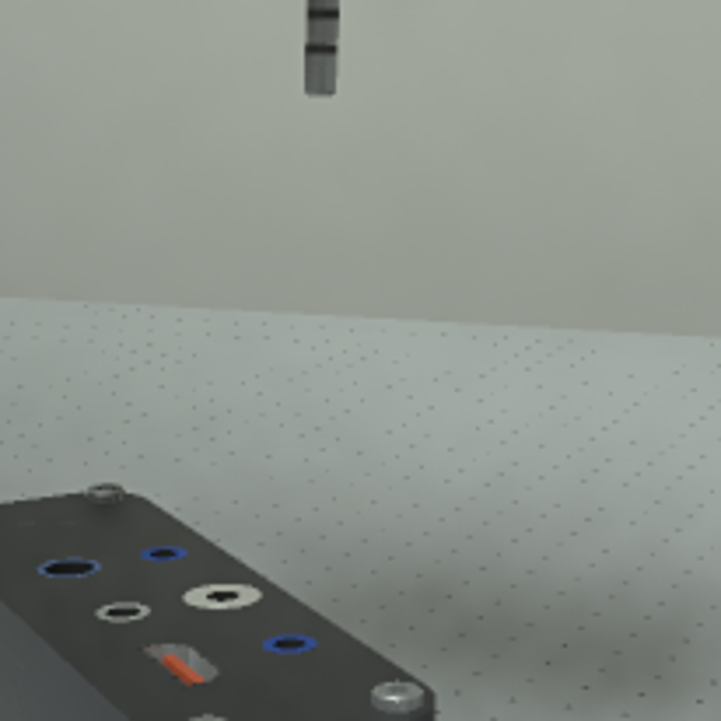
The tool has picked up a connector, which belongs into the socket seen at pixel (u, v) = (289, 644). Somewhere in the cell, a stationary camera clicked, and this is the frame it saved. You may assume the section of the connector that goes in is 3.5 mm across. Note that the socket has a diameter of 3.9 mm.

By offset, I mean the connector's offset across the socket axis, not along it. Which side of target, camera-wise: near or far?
Near.
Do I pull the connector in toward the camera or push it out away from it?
Push it out away from the camera, 5 mm.
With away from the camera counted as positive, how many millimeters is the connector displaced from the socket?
-5 mm
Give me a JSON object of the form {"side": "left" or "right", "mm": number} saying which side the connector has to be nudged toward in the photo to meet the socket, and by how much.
{"side": "left", "mm": 5}
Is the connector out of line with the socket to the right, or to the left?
right
